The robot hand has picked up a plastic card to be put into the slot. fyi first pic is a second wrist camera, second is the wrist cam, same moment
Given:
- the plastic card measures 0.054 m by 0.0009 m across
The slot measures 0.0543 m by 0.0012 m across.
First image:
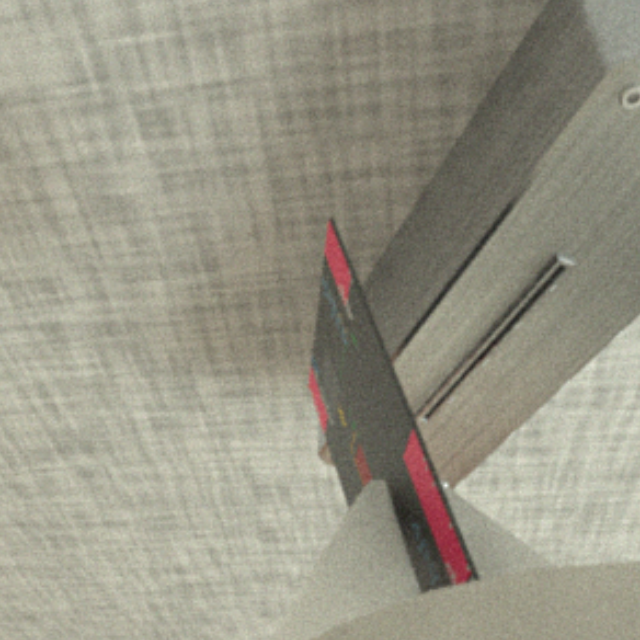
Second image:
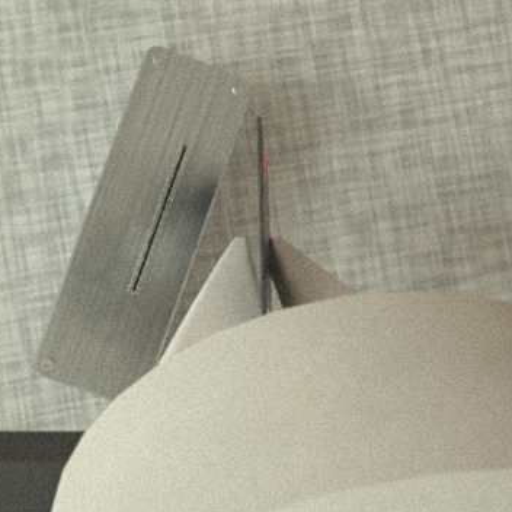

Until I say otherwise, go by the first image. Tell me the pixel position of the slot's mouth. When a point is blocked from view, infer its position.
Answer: [486, 352]

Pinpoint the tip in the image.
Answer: [318, 313]

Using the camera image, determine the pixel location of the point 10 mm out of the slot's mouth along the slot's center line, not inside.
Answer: [491, 386]

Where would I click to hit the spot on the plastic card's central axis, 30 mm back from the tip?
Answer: [362, 433]

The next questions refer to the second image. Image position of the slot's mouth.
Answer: [160, 217]

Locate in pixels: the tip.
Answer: [269, 256]

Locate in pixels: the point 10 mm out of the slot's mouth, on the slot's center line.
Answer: [162, 217]

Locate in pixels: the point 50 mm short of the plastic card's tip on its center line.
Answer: [266, 253]

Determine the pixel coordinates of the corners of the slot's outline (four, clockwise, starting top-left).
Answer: [183, 147], [186, 148], [136, 287], [133, 286]

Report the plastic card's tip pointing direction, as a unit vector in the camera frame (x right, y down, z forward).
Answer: [0.23, 0.14, 0.96]

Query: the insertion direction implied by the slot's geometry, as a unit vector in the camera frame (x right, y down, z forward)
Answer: [-0.06, 0.04, 1.00]

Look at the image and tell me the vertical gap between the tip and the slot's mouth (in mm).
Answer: 4.0 mm

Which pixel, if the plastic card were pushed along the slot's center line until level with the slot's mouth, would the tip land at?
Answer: [266, 255]

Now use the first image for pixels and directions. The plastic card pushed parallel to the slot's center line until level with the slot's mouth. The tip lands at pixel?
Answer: [318, 299]

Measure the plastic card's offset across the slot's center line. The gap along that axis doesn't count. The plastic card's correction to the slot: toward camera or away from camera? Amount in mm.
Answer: Away from camera, 21.3 mm.

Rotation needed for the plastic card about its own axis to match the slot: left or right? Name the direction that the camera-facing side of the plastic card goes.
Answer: right

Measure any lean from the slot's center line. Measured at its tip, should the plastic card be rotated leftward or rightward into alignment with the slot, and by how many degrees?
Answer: Rightward, 15.0°

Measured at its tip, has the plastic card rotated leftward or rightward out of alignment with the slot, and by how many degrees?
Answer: Leftward, 15.0°

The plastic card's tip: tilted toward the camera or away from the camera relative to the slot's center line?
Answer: toward

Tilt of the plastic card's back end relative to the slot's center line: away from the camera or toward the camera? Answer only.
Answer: away
